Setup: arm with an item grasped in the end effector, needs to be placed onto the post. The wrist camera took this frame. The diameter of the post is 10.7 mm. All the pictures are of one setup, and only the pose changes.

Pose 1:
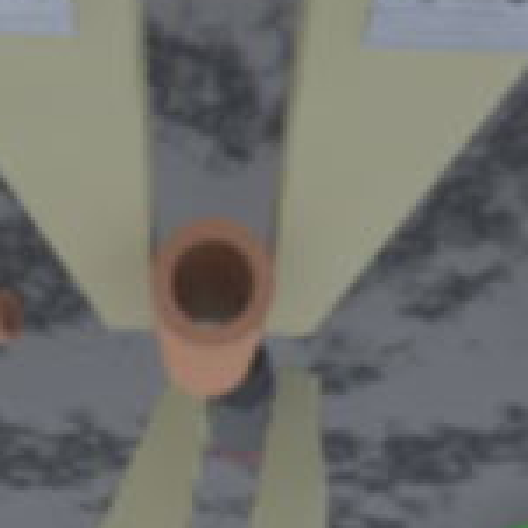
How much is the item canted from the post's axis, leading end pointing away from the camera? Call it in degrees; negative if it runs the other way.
13.1

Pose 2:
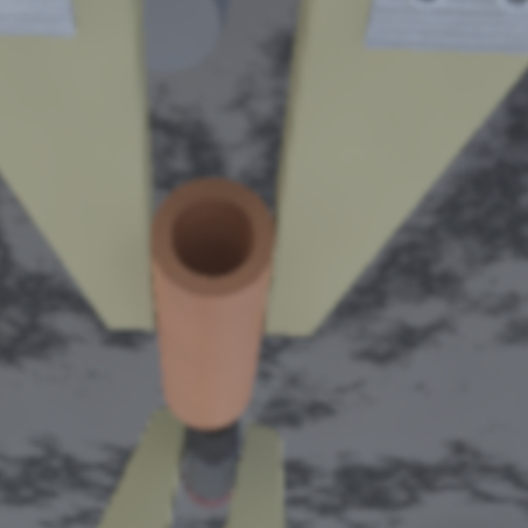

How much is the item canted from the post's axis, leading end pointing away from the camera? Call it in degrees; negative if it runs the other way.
0.0

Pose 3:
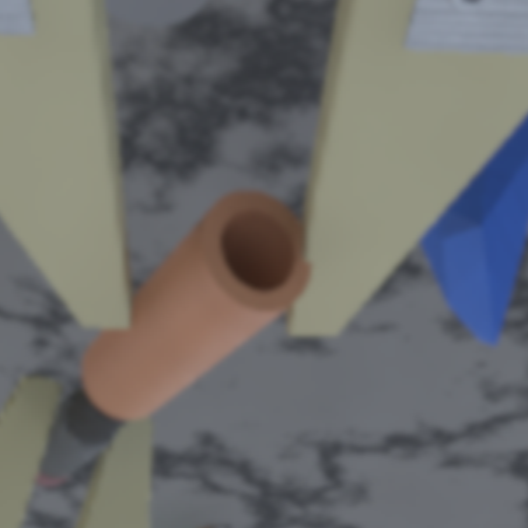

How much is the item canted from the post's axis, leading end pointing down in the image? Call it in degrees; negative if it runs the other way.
0.0

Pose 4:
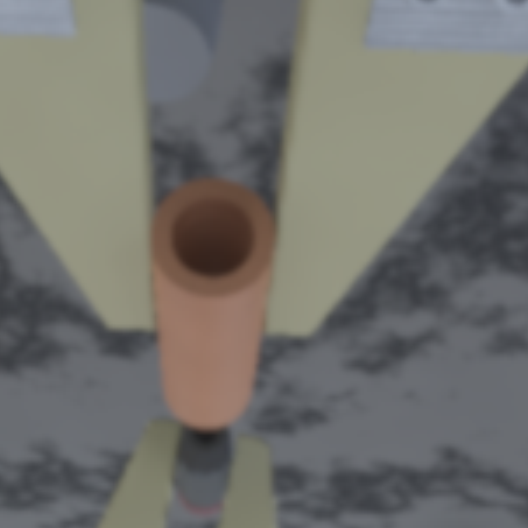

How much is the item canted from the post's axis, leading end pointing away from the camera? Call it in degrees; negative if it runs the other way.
0.0

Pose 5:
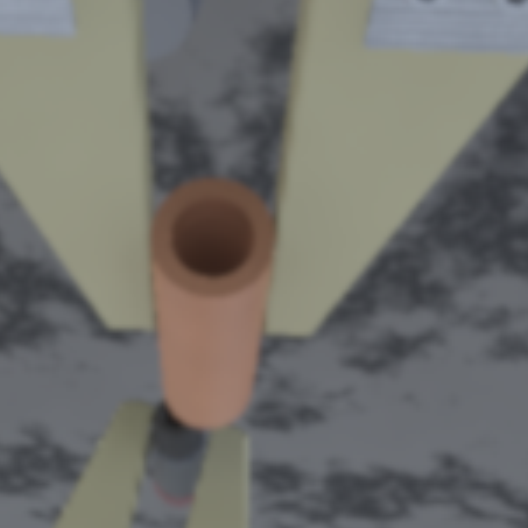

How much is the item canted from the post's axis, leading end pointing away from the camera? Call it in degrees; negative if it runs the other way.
0.0

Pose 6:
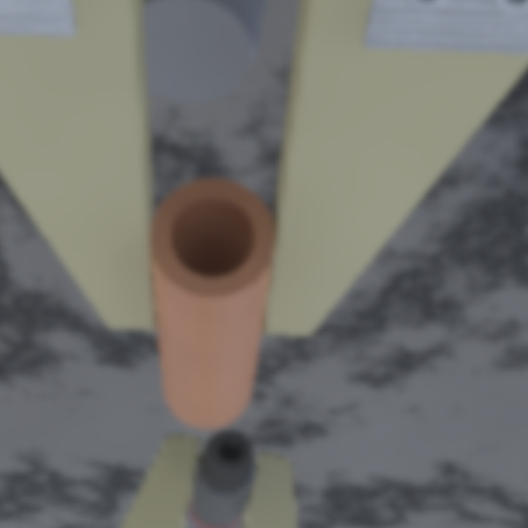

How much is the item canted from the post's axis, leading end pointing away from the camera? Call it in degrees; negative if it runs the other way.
0.7
